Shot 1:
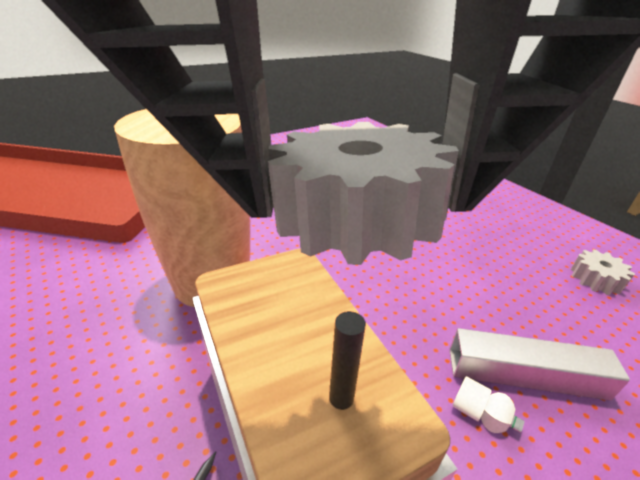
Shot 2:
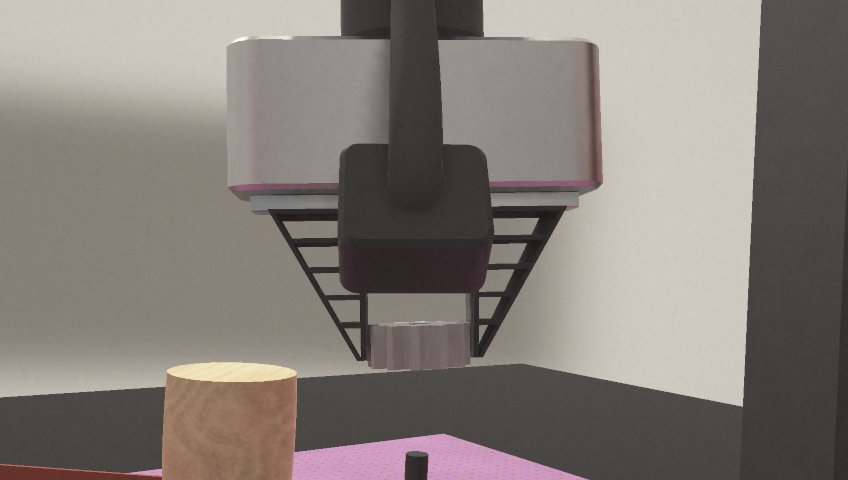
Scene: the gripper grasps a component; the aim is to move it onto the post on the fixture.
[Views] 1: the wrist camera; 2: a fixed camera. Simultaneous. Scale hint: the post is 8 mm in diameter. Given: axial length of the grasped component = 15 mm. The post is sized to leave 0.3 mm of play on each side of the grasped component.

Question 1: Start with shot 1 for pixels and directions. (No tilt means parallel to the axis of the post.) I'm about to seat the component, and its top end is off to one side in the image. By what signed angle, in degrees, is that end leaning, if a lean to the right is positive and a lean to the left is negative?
-4°
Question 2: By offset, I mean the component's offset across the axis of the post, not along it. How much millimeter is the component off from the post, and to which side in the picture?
0.8 mm to the left
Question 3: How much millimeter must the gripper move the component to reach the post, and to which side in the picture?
0.8 mm to the right
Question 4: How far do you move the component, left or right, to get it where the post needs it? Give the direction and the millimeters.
0.8 mm right
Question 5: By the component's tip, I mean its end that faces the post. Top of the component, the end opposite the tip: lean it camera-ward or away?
Camera-ward
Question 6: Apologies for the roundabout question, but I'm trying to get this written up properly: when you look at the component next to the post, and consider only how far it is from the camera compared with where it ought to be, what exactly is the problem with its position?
It's too far from the camera
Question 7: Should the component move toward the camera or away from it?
toward
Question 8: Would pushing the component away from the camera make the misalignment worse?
Yes
